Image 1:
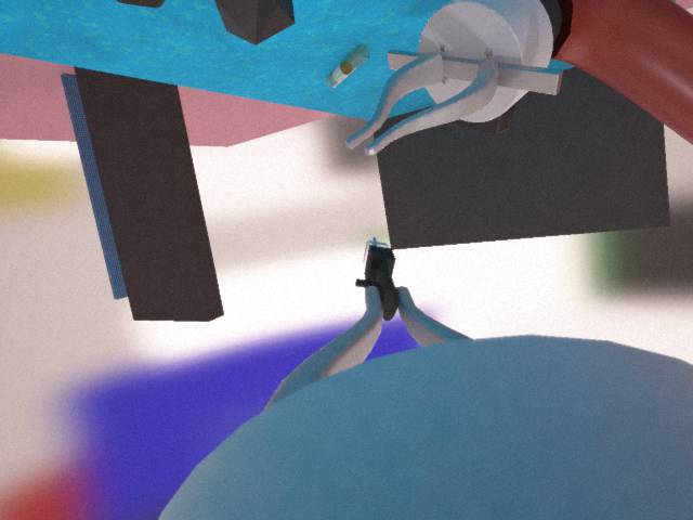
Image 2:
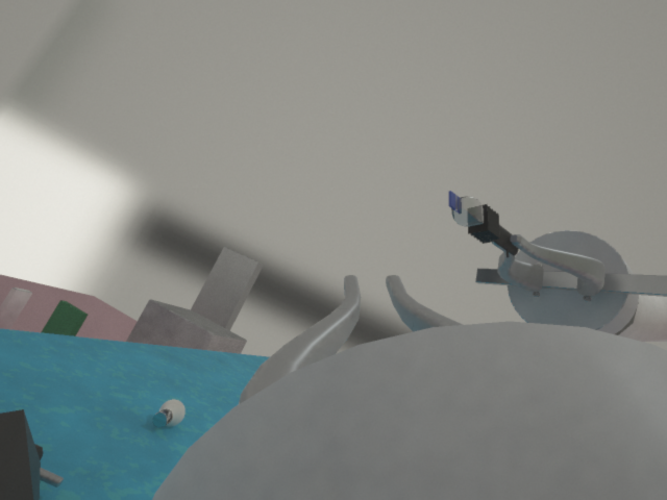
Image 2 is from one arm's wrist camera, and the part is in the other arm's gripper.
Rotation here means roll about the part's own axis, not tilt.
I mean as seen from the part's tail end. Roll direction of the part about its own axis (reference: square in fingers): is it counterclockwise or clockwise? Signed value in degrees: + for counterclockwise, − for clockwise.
-10
